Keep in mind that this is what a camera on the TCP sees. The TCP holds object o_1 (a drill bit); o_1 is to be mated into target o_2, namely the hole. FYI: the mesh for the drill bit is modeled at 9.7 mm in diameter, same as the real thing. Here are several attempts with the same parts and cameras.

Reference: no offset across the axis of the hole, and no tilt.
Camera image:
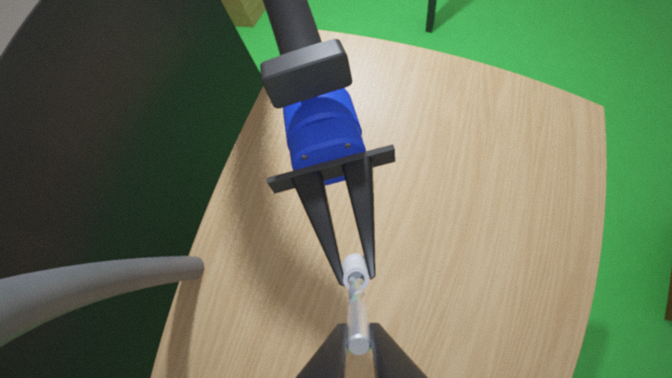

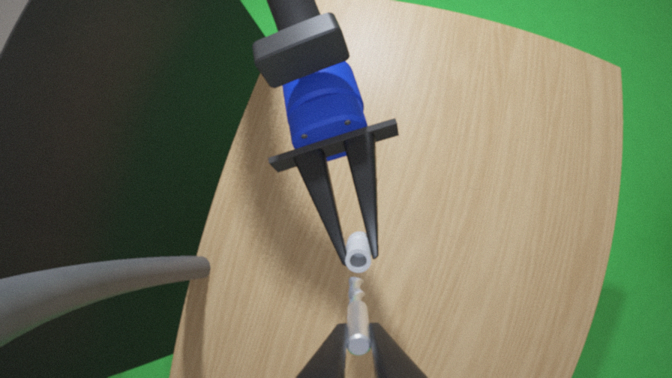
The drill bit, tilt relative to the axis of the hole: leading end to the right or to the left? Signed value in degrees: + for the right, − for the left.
-2
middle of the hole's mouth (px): (358, 261)
